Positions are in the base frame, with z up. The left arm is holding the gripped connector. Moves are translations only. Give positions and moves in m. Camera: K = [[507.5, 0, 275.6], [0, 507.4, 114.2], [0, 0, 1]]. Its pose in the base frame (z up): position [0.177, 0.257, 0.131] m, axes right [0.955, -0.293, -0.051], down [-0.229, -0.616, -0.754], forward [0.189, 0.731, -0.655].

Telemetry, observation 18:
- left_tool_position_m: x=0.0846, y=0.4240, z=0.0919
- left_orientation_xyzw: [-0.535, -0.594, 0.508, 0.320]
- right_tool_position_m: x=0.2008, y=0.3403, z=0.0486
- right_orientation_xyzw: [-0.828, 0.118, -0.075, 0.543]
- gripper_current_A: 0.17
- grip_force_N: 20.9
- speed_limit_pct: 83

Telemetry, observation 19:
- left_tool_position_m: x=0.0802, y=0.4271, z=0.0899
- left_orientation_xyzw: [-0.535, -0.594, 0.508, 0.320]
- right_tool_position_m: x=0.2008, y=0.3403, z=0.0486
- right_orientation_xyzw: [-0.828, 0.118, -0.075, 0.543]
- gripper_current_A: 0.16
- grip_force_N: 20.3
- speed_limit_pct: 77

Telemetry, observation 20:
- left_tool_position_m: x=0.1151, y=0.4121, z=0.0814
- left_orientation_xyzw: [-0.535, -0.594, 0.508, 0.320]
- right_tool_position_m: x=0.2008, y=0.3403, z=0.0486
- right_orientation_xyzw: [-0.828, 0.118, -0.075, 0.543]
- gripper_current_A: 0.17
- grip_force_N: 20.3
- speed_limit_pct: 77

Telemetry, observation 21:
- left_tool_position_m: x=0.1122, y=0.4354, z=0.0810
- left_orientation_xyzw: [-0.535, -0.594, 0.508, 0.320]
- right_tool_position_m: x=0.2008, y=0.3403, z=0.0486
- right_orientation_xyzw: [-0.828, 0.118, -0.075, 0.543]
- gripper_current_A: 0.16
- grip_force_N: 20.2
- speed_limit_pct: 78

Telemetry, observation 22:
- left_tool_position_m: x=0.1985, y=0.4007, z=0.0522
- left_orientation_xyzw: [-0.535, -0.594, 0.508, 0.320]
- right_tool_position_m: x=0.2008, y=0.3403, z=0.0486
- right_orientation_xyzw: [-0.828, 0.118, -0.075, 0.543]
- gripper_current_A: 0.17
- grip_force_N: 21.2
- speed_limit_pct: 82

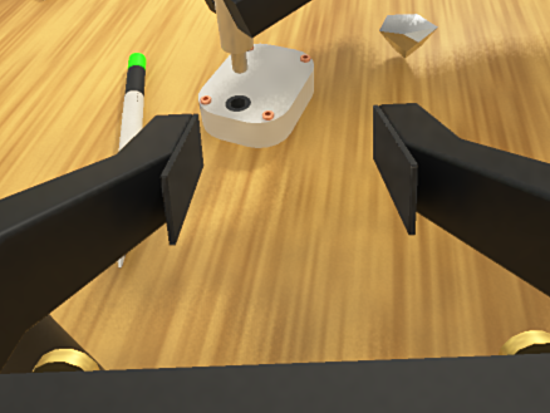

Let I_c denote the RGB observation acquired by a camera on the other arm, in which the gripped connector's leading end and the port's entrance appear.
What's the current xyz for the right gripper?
x=0.2008, y=0.3403, z=0.0486

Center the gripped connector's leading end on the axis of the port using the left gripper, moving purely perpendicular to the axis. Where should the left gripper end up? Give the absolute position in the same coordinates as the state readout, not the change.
x=0.1958, y=0.3987, z=0.0522

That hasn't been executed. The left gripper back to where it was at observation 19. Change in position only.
x=-0.1183, y=0.0264, z=0.0377
